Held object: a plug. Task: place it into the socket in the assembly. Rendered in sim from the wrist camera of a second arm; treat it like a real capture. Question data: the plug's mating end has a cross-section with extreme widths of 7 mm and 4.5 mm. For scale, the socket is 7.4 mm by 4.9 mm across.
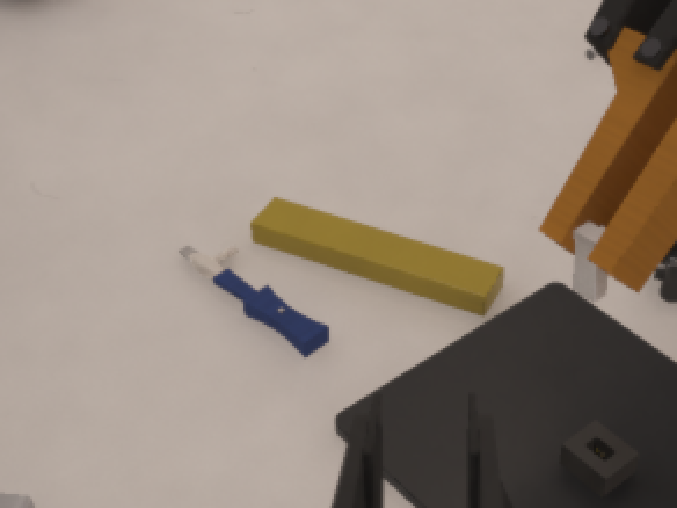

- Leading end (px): (589, 292)
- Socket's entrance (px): (600, 448)
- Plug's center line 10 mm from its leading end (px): (591, 258)
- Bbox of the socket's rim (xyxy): [584, 436, 617, 461]
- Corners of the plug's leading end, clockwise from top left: (571, 290), (584, 281), (607, 295), (593, 303)
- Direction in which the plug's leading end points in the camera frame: [0.02, 0.76, 0.65]
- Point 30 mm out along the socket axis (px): (615, 370)
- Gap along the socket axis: 57 mm
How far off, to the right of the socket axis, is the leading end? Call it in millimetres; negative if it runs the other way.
-9
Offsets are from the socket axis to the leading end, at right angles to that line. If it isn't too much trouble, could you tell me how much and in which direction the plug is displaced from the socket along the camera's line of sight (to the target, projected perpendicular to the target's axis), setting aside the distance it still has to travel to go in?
3 mm toward the camera
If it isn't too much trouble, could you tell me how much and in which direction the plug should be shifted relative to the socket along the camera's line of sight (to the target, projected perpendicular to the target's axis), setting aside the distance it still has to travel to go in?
3 mm away from the camera
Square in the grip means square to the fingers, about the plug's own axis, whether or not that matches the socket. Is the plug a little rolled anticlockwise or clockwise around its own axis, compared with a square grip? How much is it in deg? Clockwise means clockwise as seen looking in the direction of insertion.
Can't tell exactly from this view: probably between 3.0° clockwise and 24.0° anticlockwise. I'd look again from closer, or from another side.
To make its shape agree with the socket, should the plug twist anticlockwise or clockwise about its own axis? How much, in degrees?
Unclear from this view: probably between 8.0° clockwise and 20.0° anticlockwise. A closer look or another angle would help.
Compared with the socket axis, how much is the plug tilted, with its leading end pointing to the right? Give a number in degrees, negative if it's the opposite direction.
3.5
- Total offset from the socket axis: 10 mm
